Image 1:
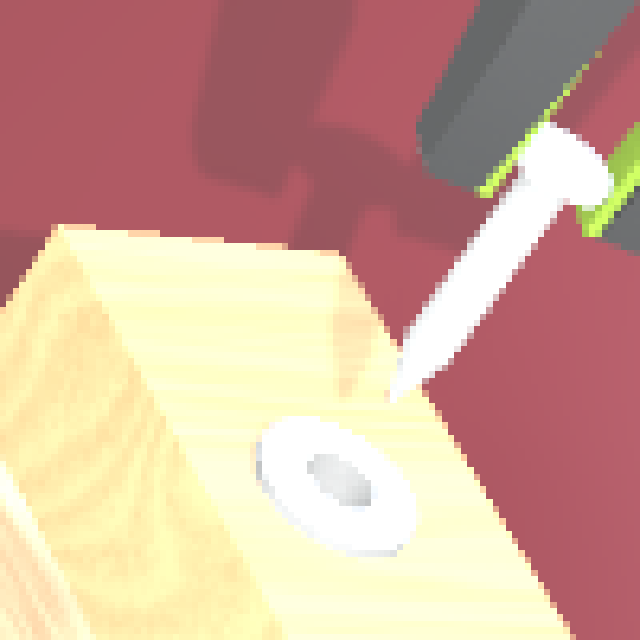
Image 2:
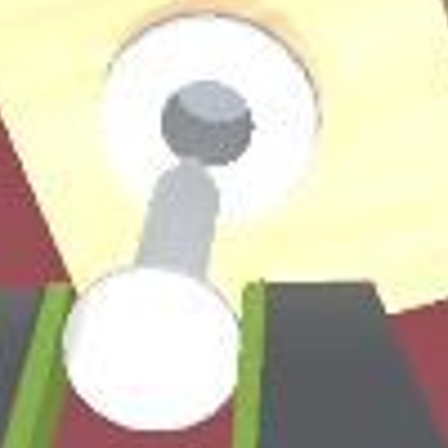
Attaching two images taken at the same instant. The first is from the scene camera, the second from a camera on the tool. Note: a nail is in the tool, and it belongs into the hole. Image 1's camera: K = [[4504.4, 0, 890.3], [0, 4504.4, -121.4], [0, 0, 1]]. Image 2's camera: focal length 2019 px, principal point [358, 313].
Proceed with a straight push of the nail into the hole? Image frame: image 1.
Yes. It's lined up and straight, so guide it straight in.
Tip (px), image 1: [389, 402]
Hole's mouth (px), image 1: [341, 480]
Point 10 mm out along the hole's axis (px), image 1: [389, 411]
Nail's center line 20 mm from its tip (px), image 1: [489, 262]
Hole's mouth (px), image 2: [207, 124]
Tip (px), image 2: [193, 160]
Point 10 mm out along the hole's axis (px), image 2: [197, 167]
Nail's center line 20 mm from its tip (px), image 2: [172, 261]
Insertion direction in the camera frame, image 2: [0.01, -0.43, 0.90]
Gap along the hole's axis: 1.05 cm
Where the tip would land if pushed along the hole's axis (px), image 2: [204, 115]
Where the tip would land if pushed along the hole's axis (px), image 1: [338, 474]

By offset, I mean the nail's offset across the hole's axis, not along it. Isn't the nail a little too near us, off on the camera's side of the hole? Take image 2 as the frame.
Yes

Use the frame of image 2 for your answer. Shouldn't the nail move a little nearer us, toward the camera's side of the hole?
No
